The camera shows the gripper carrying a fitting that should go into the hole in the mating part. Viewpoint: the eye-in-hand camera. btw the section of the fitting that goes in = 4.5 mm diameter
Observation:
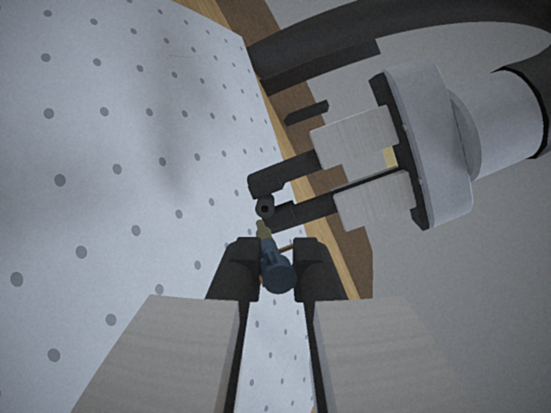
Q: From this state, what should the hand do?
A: Swing the fitting's tail end 10.7° left, pivoting on its tip. Shift the fitting 1.4 mm right and 3.0 mm to the near side. Then push it straight in.

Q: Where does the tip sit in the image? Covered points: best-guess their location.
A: [259, 222]

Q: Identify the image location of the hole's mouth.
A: [264, 209]

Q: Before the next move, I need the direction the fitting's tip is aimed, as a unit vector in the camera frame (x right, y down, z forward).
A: [-0.18, -0.29, 0.94]

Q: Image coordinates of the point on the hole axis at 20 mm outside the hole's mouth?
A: [262, 219]

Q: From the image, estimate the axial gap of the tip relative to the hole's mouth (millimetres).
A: 18.0 mm

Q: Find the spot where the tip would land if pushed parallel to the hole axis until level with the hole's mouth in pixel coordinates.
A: [261, 213]

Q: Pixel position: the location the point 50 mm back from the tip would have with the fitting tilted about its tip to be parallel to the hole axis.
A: [251, 265]

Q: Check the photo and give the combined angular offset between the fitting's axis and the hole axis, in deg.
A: 10.7°
